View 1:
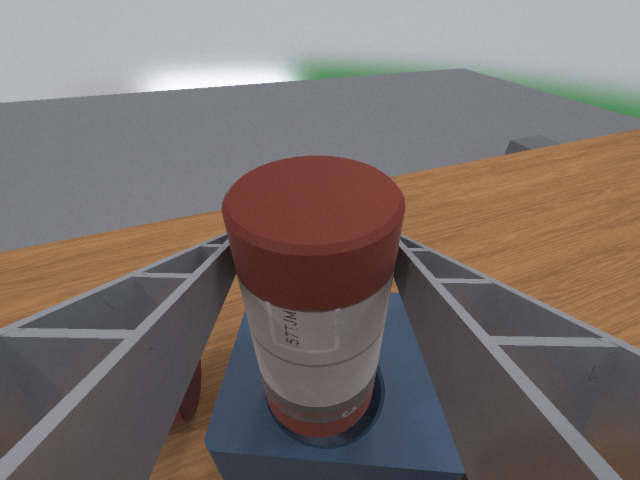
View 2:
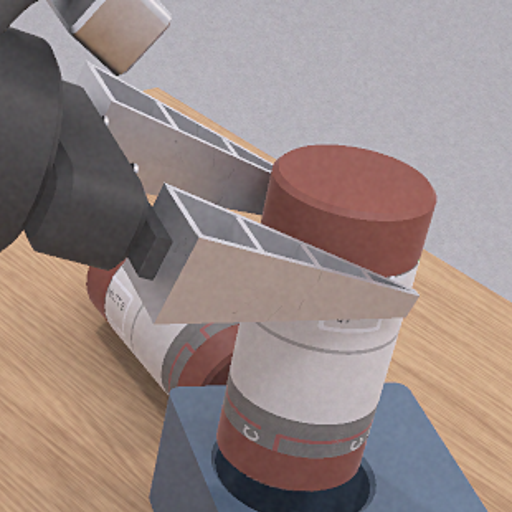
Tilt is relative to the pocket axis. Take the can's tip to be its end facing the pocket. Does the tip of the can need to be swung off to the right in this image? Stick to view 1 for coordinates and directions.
No.
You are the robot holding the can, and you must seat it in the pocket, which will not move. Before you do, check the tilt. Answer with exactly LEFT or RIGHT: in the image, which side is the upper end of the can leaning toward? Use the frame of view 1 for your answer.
LEFT
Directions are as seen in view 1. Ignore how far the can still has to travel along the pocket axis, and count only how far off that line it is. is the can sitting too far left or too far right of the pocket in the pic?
too far left
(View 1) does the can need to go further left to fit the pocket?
no
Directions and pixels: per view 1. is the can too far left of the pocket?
yes
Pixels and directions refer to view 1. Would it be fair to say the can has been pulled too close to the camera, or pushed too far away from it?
pulled
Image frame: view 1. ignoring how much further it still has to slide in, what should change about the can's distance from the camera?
make it farther
